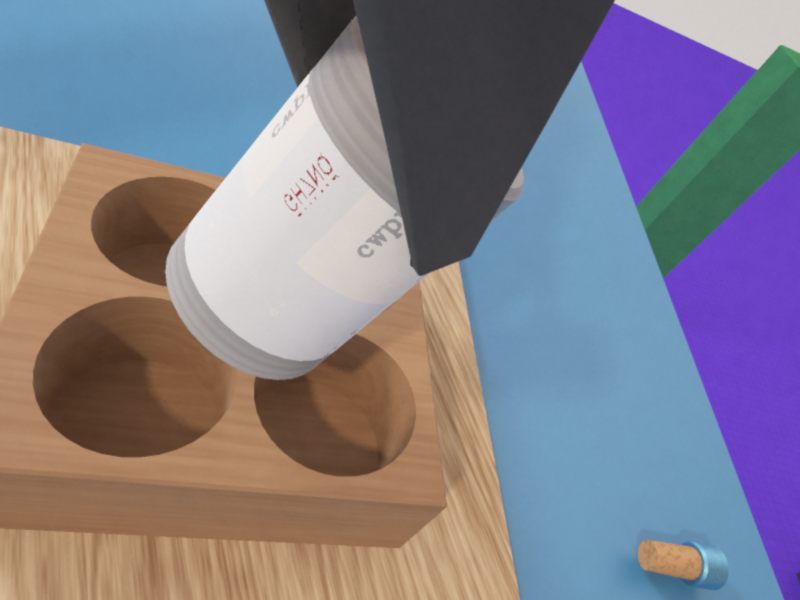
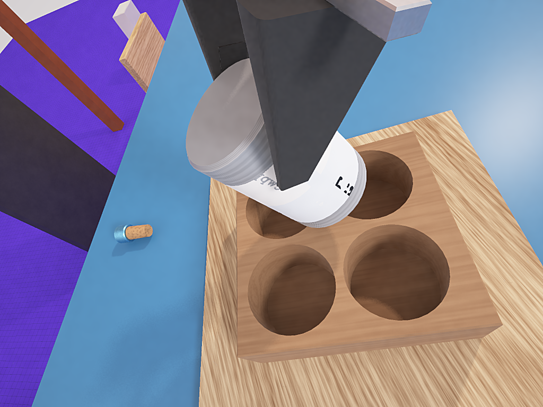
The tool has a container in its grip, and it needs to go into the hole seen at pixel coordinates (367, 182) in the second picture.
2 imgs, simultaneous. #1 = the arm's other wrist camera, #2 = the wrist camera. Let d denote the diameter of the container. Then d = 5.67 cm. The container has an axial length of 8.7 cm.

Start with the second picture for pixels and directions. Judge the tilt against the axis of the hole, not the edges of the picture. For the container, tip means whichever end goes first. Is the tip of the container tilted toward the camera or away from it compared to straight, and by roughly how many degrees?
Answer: Away from the camera, 4.1°
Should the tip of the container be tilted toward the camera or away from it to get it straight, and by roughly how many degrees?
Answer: Toward the camera, 4.1°
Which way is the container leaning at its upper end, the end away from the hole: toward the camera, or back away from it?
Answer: Toward the camera
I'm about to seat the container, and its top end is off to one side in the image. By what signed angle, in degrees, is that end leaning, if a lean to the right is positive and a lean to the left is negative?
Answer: -21.0°
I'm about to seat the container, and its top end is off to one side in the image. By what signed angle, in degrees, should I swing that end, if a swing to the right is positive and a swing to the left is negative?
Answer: 21.0°
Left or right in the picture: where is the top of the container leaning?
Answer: Left
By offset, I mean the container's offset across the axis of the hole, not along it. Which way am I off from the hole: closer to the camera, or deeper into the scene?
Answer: Closer to the camera.
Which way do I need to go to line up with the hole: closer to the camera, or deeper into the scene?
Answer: Deeper into the scene.
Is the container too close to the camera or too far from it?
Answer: Too close
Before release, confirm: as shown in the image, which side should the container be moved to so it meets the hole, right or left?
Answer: Right
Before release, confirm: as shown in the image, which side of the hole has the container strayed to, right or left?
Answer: Left
